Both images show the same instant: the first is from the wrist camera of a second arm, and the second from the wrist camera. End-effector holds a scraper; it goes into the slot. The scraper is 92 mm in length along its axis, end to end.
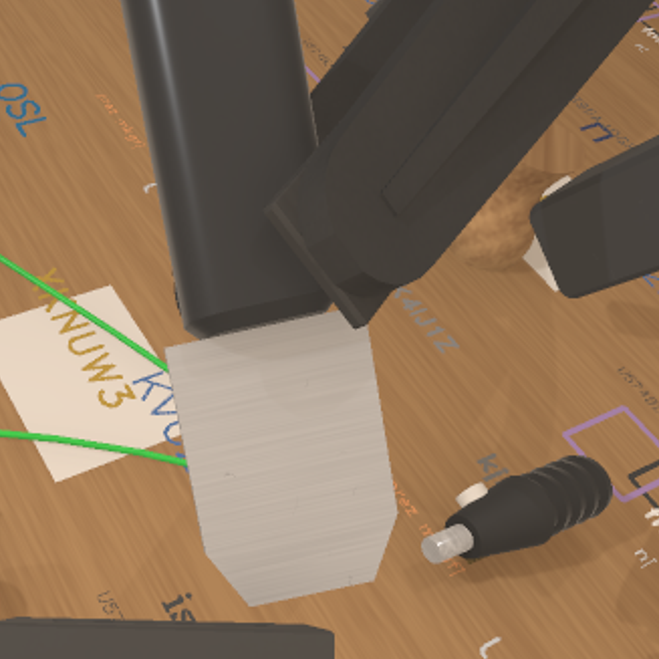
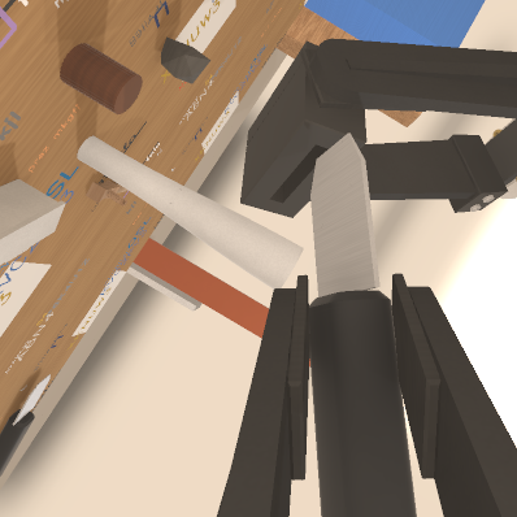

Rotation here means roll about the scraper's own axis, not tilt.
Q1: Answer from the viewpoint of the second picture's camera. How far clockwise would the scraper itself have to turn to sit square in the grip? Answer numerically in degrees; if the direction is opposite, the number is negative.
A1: -27

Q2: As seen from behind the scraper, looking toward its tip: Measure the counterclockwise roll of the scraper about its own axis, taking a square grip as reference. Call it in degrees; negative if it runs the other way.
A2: -27
